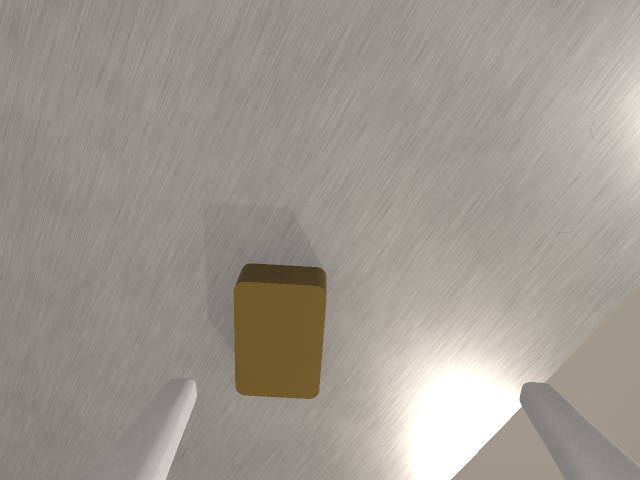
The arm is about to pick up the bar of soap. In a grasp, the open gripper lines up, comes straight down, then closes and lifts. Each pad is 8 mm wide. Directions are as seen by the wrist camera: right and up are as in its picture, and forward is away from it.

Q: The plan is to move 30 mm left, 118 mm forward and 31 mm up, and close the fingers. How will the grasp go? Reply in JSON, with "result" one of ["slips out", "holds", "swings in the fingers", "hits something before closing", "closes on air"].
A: {"result": "closes on air"}

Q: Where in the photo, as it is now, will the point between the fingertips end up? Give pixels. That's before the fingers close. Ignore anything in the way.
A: [283, 253]
